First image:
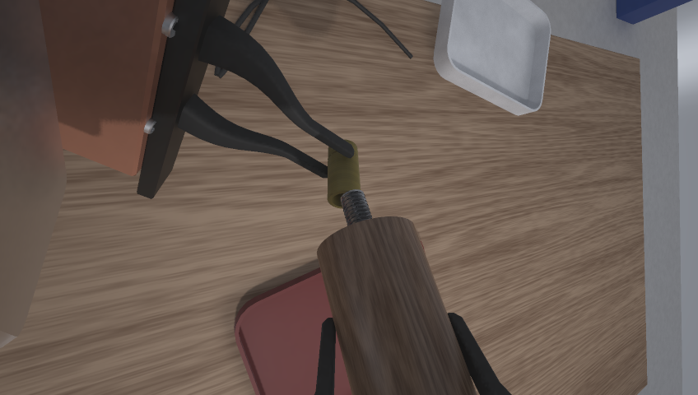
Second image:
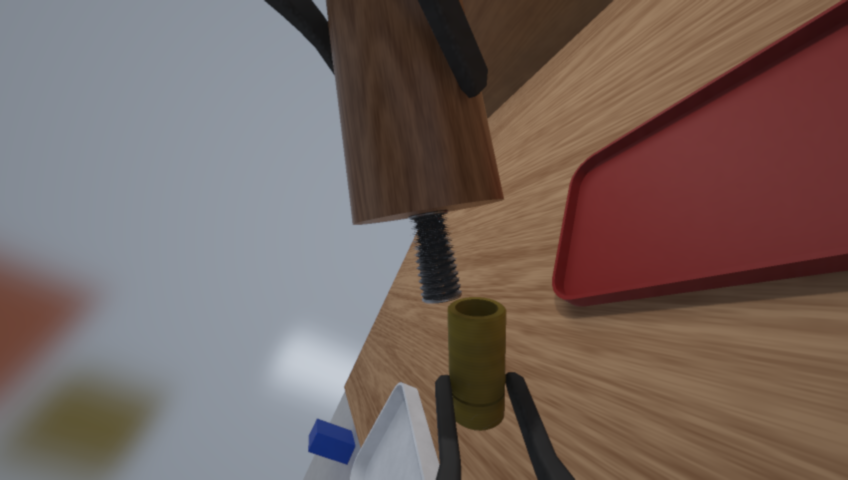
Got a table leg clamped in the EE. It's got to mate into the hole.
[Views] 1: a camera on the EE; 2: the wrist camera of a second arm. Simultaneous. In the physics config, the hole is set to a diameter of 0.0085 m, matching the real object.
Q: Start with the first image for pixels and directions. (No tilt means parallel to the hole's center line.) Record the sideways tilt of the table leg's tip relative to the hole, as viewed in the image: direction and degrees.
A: Left, 12°

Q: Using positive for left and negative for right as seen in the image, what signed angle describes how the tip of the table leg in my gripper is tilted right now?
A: 12°

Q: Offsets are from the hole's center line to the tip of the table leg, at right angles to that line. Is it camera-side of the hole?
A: Yes.

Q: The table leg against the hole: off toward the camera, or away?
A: toward the camera

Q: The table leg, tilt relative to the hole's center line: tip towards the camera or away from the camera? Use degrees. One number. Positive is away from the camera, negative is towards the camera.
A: 0
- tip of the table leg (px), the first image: (352, 196)
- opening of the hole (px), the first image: (344, 200)
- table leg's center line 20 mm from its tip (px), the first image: (370, 255)
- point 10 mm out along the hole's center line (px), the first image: (345, 226)
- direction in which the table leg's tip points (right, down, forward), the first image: [-0.24, -0.81, 0.54]
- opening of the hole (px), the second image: (476, 307)
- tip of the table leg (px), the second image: (442, 298)
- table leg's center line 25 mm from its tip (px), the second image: (420, 167)
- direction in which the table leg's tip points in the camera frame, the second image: [0.16, 0.99, 0.04]
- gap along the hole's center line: 3.1 mm
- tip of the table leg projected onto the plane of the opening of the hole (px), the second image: (442, 313)
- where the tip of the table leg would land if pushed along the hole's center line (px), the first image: (351, 188)
